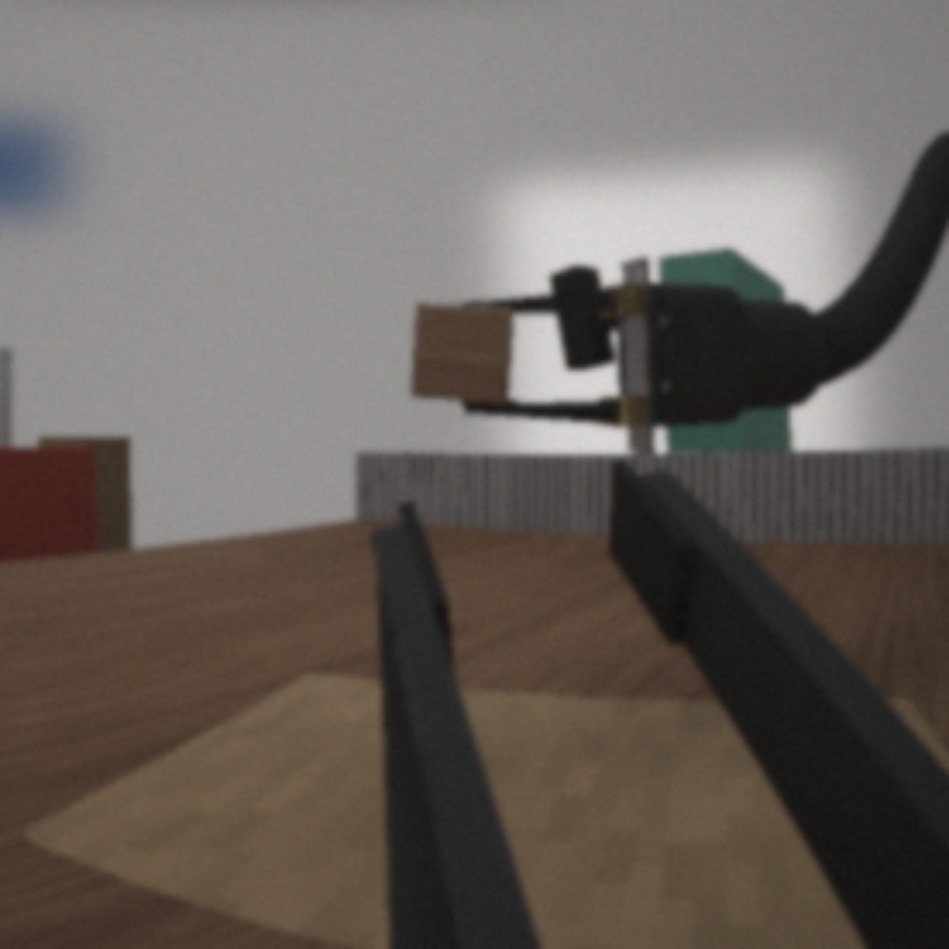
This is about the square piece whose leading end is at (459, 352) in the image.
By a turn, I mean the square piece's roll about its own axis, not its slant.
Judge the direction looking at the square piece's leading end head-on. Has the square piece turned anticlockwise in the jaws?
No

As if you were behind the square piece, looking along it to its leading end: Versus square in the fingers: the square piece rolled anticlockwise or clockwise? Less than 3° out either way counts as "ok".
Anticlockwise

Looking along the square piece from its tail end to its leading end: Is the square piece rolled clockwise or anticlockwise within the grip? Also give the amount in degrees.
Anticlockwise, 6°

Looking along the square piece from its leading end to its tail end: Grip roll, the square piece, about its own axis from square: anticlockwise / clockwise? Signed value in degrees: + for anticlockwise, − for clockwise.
-6
